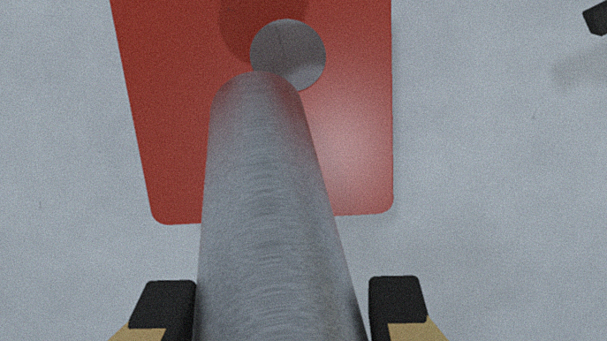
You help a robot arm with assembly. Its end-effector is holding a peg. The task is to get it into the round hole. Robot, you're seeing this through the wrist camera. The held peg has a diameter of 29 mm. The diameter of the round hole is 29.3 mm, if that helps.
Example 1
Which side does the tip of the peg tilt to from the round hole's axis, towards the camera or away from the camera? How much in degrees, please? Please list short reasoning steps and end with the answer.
Tip at [257, 110]
50 mm back along its center line: [266, 210]
If it were straight, that would be at [230, 189]
The difference has a component of 13.0 px away from the camera
At about 3.84 px/mm, that's 13.0 / 3.84 = 3.4 mm
Its back end leans asin(3.4 / 50) = 4° that way, so its tip points towards the camera
Answer: 4 deg towards
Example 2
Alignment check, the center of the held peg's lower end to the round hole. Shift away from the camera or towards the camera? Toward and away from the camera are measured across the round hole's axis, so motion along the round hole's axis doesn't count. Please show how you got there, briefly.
Tip at [257, 110], round hole at [287, 57]
Gap along the axis ≈ 36.3 mm
Pushed straight in, it lands at [268, 77]
Its miss has a component of 24.5 px away from the camera
Scale that way ≈ 2.5 px/mm
Offset = 24.5 / 2.5 = 9.8 mm
Answer: Towards
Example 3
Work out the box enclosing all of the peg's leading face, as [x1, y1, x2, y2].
[216, 74, 296, 144]
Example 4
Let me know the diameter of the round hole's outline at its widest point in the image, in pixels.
77
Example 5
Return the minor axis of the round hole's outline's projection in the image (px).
74
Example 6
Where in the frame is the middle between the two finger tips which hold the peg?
[283, 297]
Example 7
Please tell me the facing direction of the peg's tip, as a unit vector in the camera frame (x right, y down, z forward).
[-0.17, -0.44, 0.88]
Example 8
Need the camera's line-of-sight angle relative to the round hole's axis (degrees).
15
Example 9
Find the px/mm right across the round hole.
2.6
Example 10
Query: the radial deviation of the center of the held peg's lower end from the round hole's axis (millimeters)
11.1
